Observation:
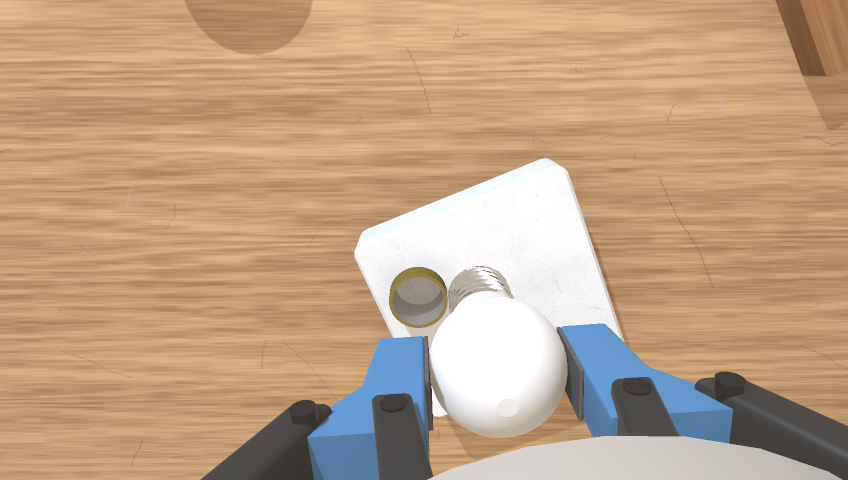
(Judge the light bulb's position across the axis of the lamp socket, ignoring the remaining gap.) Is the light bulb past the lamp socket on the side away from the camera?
No
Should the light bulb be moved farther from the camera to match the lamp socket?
Yes
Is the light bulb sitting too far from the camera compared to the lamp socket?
No
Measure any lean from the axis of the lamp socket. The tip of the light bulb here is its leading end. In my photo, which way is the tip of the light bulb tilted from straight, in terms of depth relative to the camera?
Toward the camera
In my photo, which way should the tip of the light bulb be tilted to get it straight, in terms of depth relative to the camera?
Away from the camera
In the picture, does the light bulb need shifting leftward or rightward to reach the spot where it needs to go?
It needs shifting leftward.
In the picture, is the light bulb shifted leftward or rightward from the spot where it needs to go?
It's shifted rightward.
